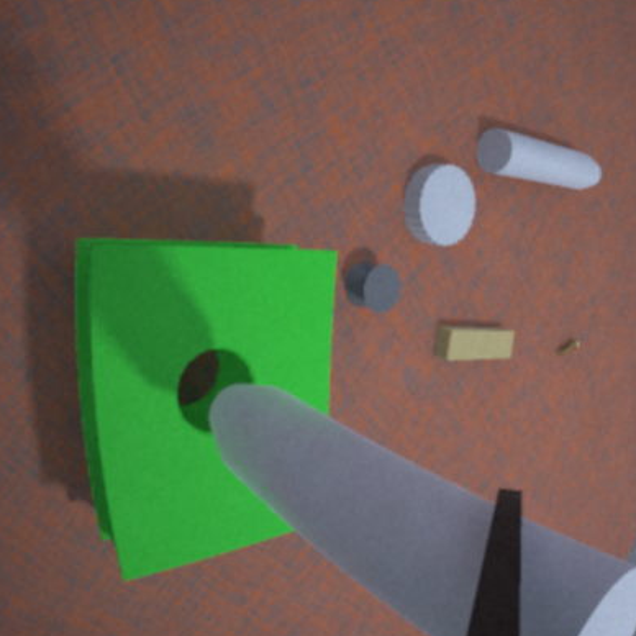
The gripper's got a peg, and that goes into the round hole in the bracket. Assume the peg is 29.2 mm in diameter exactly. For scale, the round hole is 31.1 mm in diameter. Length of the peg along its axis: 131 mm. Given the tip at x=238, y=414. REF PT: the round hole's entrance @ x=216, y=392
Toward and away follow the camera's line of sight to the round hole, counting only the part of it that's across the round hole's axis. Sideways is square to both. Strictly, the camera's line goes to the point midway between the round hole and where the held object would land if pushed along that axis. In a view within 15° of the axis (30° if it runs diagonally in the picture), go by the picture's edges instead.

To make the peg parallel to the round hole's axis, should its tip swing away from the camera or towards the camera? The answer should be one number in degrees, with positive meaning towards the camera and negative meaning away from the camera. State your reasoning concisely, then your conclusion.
Tip at x=238, y=414
50 mm back along its center line: x=319, y=476
If it were straight, that would be at x=326, y=474
The difference has a component of 4.9 px towards the camera
At about 2.91 px/mm, that's 4.9 / 2.91 = 1.7 mm
Its back end leans asin(1.7 / 50) = 2° that way, so its tip points away from the camera
Answer: +2
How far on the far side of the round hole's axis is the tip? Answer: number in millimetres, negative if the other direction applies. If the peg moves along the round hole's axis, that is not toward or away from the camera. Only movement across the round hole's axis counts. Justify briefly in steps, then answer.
Tip at x=238, y=414, round hole at x=216, y=392
Gap along the axis ≈ 24.1 mm
Pushed straight in, it lands at x=208, y=393
Its miss has a component of 6.1 px towards the camera
Scale that way ≈ 2.43 px/mm
Offset = 6.1 / 2.43 = 2.5 mm
Answer: -2.5
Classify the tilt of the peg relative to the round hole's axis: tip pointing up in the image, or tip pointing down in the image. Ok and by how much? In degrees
2 deg up
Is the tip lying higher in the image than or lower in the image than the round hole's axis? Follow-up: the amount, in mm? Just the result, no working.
2.2 mm lower
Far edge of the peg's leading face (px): x=259, y=429
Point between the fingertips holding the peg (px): x=502, y=559
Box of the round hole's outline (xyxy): [177, 349, 253, 433]
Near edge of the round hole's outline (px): x=185, y=368
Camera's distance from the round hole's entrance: 20.5 cm
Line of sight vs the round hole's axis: 29 deg
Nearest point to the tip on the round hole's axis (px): x=246, y=412
